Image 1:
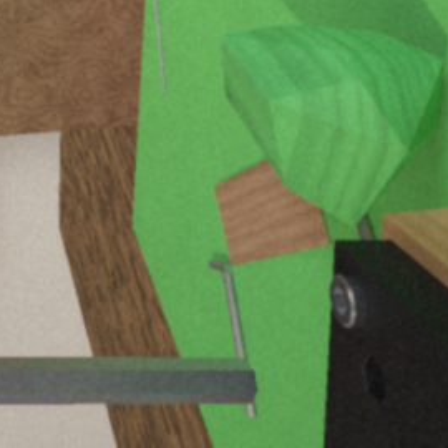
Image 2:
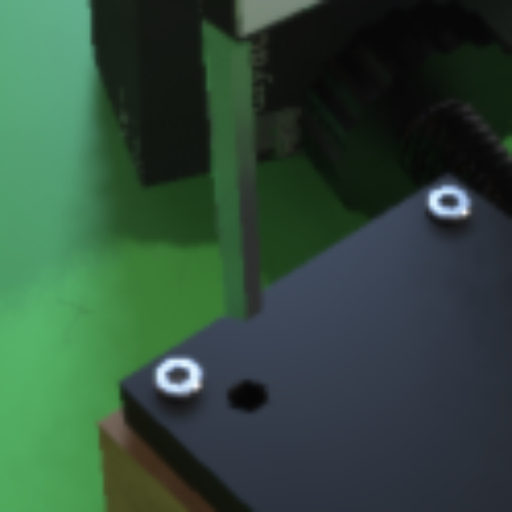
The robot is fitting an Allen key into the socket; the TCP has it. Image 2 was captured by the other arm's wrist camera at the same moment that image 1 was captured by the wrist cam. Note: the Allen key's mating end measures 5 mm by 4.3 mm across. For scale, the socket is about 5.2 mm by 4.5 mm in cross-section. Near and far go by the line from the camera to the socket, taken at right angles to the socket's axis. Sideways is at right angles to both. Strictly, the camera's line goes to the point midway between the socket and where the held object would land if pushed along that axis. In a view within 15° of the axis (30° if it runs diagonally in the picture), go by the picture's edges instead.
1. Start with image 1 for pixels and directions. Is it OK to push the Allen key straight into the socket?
Yes. It's lined up and straight, so push it straight in.
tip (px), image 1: [250, 380]
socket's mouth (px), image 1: [373, 379]
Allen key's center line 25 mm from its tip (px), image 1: [53, 380]
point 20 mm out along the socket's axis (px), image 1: [219, 380]
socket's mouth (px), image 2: [247, 396]
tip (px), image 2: [242, 307]
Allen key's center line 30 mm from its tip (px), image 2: [230, 111]
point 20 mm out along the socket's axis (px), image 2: [241, 284]
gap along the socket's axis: 16 mm
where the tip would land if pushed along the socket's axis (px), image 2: [248, 395]
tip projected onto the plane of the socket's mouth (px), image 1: [373, 379]
